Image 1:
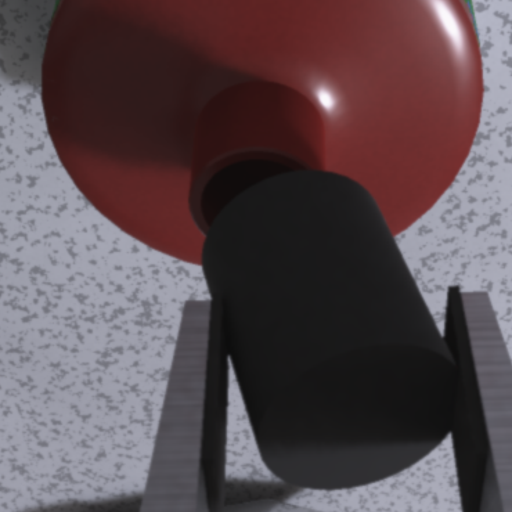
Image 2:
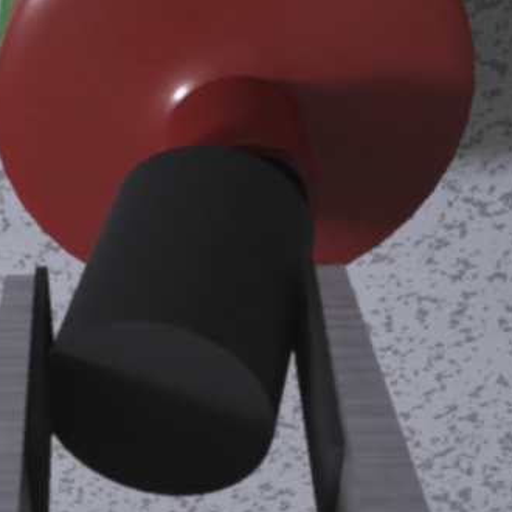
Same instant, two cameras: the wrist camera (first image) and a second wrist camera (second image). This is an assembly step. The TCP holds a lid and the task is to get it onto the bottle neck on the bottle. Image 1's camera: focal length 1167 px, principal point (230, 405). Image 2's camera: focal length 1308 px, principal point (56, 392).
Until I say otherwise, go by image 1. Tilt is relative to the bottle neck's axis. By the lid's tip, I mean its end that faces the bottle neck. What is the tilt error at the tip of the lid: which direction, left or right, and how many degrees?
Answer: Left, 14.7°
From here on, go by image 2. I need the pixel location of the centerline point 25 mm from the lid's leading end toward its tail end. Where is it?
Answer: (159, 396)
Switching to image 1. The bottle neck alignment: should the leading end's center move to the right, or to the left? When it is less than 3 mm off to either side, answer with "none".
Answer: left
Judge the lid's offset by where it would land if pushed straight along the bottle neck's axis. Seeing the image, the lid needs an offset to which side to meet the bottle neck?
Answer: The left
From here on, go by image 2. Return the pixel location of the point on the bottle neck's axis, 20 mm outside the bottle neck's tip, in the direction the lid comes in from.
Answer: (264, 329)
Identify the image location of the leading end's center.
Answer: (211, 231)
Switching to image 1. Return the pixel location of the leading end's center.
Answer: (292, 245)
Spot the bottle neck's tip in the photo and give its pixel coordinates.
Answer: (257, 205)
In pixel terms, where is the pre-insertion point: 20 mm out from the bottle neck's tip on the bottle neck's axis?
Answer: (253, 327)
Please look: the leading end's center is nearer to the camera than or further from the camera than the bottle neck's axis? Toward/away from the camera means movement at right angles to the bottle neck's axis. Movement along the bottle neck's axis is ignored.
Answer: further
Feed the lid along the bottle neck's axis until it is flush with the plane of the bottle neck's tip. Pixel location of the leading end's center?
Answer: (292, 212)
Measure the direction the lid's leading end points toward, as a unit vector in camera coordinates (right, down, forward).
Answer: [-0.22, -0.73, 0.65]
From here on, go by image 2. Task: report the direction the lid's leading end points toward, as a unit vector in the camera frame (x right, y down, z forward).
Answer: [0.27, -0.67, 0.69]
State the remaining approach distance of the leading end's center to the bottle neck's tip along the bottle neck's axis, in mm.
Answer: 5.8 mm
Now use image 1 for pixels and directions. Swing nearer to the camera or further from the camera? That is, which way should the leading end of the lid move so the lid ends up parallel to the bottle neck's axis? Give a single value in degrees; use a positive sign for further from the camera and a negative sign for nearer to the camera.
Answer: -0.8
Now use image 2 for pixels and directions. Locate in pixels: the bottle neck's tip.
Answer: (245, 206)
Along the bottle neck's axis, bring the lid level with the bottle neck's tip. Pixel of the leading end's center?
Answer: (207, 199)
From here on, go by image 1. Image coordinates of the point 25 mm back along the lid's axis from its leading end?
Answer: (355, 405)
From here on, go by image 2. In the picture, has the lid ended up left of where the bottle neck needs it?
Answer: Yes
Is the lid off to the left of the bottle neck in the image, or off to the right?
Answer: It's off to the left.
